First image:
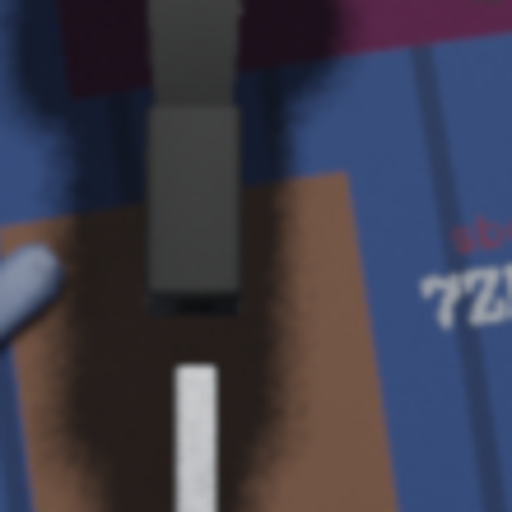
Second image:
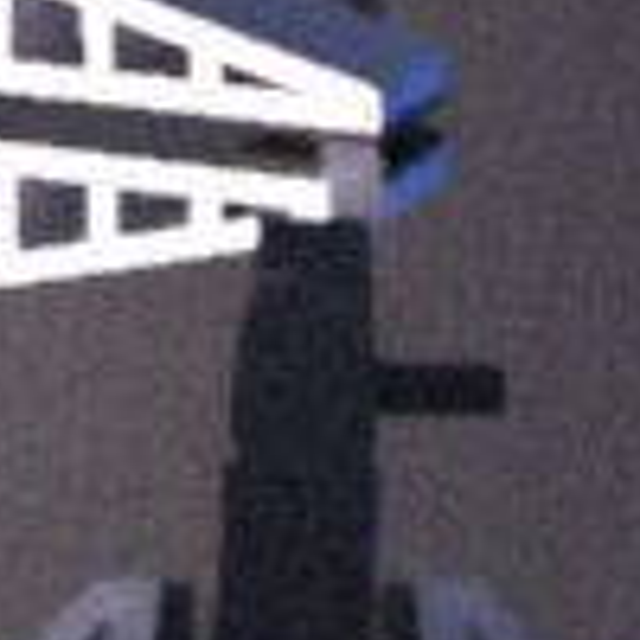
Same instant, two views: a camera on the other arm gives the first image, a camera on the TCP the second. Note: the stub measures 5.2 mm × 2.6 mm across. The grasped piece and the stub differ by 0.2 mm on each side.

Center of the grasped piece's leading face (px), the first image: (194, 306)
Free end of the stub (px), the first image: (196, 372)
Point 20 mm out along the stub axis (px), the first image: (196, 119)
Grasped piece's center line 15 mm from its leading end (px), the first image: (194, 111)
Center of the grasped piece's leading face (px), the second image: (312, 255)
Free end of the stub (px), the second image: (356, 239)
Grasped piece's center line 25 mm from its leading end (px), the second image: (307, 369)
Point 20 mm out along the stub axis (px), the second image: (362, 325)
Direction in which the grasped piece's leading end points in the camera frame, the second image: [0.03, -0.37, 0.93]
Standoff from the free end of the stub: 4 mm
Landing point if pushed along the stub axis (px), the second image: (312, 238)
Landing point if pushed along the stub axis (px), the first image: (194, 364)
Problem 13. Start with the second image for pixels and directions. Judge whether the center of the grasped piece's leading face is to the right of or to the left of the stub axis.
Left
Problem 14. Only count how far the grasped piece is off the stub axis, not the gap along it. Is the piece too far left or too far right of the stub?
left
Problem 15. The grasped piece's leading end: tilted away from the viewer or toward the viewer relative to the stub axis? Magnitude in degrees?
0 degrees
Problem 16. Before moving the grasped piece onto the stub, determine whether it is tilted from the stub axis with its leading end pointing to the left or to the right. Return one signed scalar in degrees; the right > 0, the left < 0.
1
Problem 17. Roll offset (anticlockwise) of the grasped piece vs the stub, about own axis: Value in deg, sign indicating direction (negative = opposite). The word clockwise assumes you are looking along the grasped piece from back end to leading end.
-1
